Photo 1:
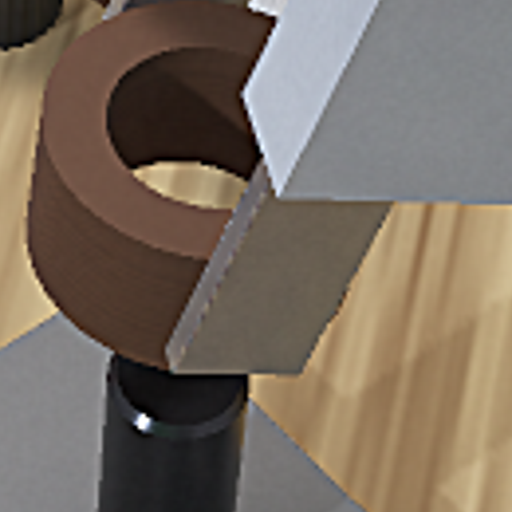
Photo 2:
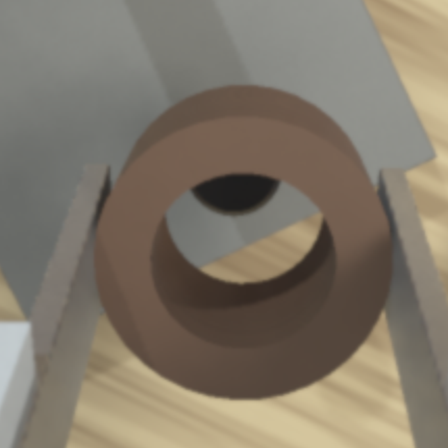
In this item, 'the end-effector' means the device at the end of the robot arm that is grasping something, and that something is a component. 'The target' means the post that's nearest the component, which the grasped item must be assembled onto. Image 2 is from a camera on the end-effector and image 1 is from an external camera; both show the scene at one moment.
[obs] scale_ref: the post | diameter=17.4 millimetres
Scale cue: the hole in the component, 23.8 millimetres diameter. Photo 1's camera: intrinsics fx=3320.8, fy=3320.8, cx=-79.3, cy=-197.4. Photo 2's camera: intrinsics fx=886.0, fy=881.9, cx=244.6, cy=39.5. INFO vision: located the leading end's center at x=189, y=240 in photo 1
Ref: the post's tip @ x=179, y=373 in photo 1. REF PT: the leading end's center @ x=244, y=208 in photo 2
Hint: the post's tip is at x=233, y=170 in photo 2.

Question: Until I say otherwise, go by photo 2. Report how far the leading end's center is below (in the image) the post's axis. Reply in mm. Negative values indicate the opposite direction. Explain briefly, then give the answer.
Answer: Leading end at x=244, y=208, post at x=233, y=170
Gap along the axis ≈ 23.2 mm
Pushed straight on, it lands at x=244, y=172
Its miss has a component of 1.9 px toward the bottom of the picture
Scale that way ≈ 5.54 px/mm
Offset = 1.9 / 5.54 = 0.3 mm
Answer: 0.3
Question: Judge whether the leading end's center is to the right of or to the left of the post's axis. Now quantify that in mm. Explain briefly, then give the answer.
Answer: Leading end at x=244, y=208, post at x=233, y=170
Gap along the axis ≈ 23.2 mm
Pushed straight on, it lands at x=244, y=172
Its miss has a component of 10.9 px right
Scale that way ≈ 5.66 px/mm
Offset = 10.9 / 5.66 = 1.9 mm
Answer: 1.9 mm right
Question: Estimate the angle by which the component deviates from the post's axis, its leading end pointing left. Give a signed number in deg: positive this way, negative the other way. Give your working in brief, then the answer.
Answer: Leading end at x=244, y=208
20 mm back along its center line: x=243, y=260
If it were straight, that would be at x=243, y=251
The difference has a component of 0.2 px left
At about 7.8 px/mm, that's 0.2 / 7.8 = 0.0 mm
Its rear end leans asin(0.0 / 20) = 0° that way
Answer: 0
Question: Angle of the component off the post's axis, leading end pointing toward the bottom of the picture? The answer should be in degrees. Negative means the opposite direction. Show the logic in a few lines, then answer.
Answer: Leading end at x=244, y=208
20 mm back along its center line: x=243, y=260
If it were straight, that would be at x=243, y=251
The difference has a component of 9.7 px toward the bottom of the picture
At about 7.57 px/mm, that's 9.7 / 7.57 = 1.3 mm
Its rear end leans asin(1.3 / 20) = 4° that way, so its leading end points toward the top of the picture
Answer: -4
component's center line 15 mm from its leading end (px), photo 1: x=205, y=157
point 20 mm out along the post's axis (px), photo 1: x=188, y=271
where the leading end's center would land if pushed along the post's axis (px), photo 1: x=177, y=360
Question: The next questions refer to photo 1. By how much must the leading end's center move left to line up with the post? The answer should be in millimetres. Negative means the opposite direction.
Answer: -0.3
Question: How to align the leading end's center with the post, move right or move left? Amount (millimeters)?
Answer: 0.3 mm right
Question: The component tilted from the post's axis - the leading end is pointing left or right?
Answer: left
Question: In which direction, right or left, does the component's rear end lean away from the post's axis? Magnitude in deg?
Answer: 4 degrees right
